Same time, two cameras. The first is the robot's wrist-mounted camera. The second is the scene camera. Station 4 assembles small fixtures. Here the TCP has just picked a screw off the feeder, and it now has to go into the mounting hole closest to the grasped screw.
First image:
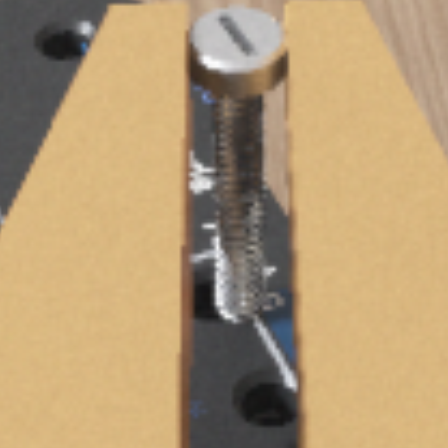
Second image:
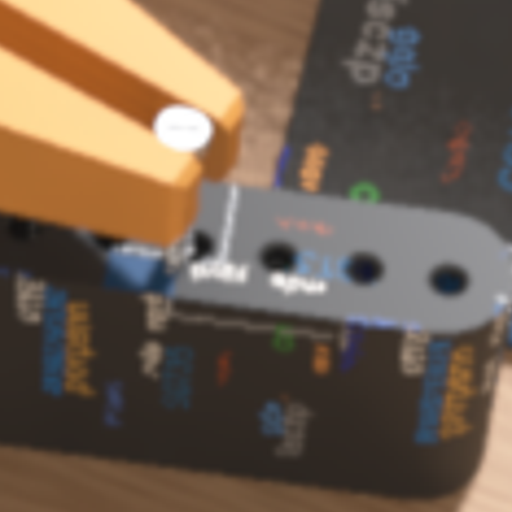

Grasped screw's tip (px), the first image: (241, 306)
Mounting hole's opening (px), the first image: (212, 294)
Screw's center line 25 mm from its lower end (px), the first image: (237, 64)
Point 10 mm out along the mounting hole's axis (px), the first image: (209, 202)
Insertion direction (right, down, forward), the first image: [0.04, 0.82, 0.57]
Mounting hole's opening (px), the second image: (193, 246)
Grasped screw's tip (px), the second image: (175, 252)
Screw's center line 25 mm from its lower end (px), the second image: (182, 140)
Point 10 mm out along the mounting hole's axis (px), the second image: (196, 202)
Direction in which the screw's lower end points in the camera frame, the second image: [-0.03, 0.48, 0.88]
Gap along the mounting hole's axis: 0.1 mm
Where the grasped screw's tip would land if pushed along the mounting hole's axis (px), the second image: (175, 253)
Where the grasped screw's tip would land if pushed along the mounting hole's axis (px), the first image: (241, 307)
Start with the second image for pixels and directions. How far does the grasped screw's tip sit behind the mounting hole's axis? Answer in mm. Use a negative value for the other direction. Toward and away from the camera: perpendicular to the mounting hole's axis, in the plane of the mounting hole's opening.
-1.4
